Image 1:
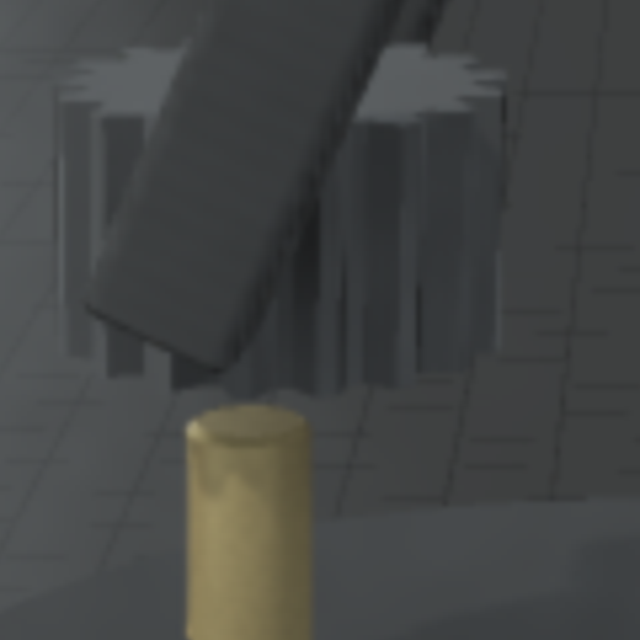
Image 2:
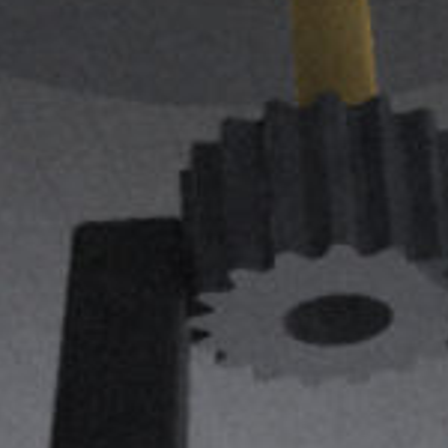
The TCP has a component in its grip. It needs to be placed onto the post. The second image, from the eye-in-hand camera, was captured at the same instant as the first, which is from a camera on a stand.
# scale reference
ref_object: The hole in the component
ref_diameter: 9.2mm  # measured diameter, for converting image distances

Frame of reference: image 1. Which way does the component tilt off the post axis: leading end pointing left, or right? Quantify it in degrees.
Left, 0.6°
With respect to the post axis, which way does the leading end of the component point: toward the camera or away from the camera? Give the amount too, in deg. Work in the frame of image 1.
Away, 0.7°
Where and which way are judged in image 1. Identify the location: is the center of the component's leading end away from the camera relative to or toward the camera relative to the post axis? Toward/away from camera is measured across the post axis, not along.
Away
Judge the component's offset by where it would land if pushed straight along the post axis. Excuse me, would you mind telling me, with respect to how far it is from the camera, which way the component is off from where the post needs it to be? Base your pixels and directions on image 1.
Too far from the camera
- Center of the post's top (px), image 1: (250, 421)
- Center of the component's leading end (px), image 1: (277, 336)
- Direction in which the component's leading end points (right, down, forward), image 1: [0.01, 0.90, 0.43]
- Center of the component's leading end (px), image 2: (325, 174)
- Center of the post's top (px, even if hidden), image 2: (339, 137)
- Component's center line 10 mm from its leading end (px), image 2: (334, 276)
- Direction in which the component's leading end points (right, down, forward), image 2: [-0.10, -0.88, 0.46]
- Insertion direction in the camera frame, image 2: [-0.09, -0.89, 0.44]
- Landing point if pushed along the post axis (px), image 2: (322, 130)
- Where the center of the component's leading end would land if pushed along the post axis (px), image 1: (277, 414)
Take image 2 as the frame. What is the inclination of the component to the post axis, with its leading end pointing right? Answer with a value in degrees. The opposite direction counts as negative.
-0.5
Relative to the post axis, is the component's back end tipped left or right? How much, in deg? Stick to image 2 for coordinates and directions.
Right, 0.5°
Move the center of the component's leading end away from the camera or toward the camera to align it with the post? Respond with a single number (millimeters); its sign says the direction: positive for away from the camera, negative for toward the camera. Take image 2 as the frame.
1
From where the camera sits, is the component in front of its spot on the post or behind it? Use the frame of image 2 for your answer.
in front
